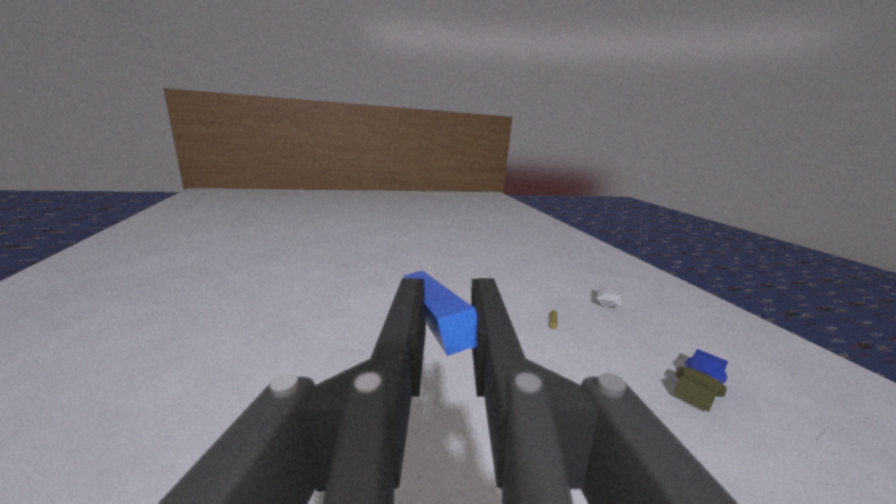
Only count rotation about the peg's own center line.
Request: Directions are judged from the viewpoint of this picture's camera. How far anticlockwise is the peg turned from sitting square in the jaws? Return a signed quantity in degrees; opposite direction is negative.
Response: 14
